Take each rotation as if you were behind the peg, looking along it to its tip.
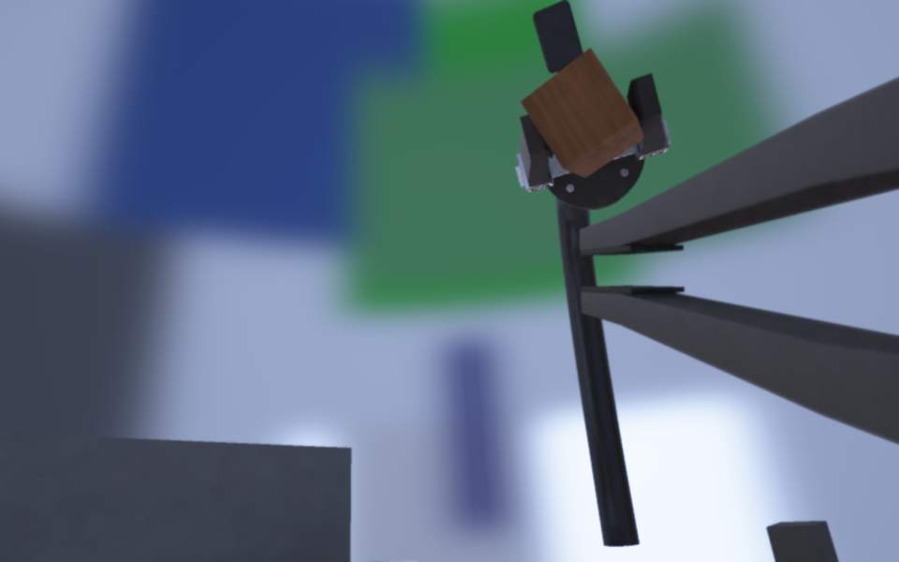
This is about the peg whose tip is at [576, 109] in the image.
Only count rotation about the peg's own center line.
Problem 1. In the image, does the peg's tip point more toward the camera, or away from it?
toward

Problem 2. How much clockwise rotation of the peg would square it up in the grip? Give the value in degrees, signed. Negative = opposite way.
-17
